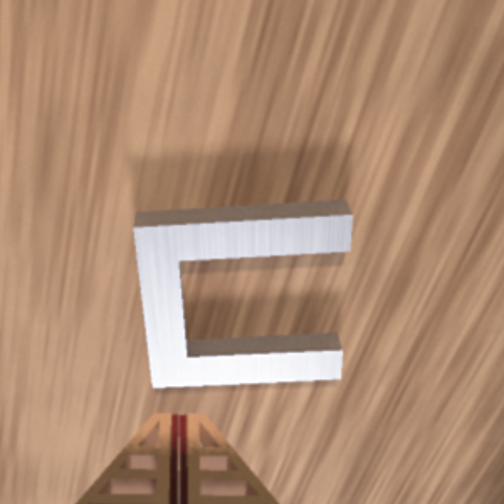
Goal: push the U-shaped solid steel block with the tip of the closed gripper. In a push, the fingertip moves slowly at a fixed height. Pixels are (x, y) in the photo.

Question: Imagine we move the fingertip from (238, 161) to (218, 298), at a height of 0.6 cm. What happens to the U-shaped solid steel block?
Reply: It slides along with almost no turn.
